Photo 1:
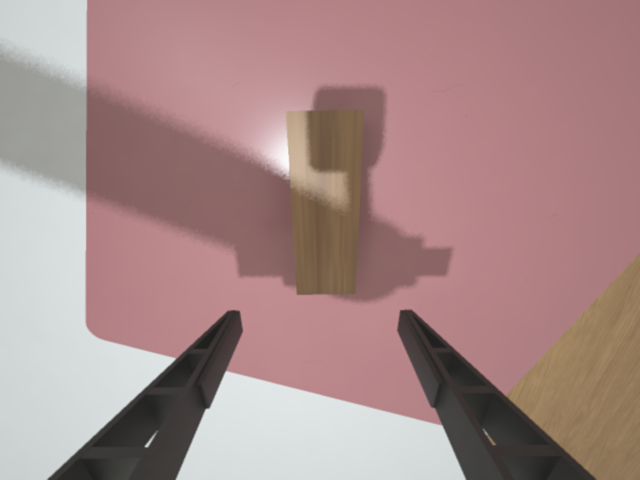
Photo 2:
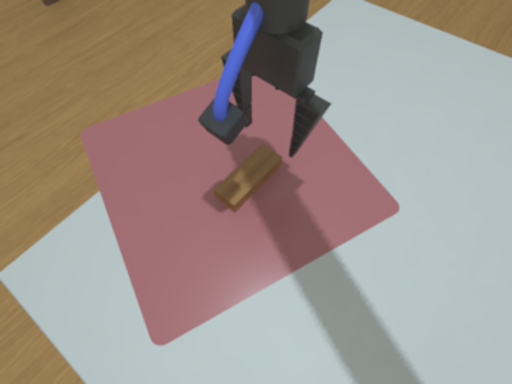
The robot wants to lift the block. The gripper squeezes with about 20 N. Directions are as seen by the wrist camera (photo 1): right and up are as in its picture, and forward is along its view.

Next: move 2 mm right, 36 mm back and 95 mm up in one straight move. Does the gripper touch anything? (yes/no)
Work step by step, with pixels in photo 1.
Path of the gripper's tip: (320, 320) to (327, 73)
Height above the table: 65 mm to 65 mm
Nothing is in the way.
Answer: no

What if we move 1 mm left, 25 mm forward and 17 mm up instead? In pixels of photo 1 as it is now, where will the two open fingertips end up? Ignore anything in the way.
(253, 277) and (381, 276)

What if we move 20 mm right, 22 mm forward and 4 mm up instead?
(289, 300) and (419, 299)
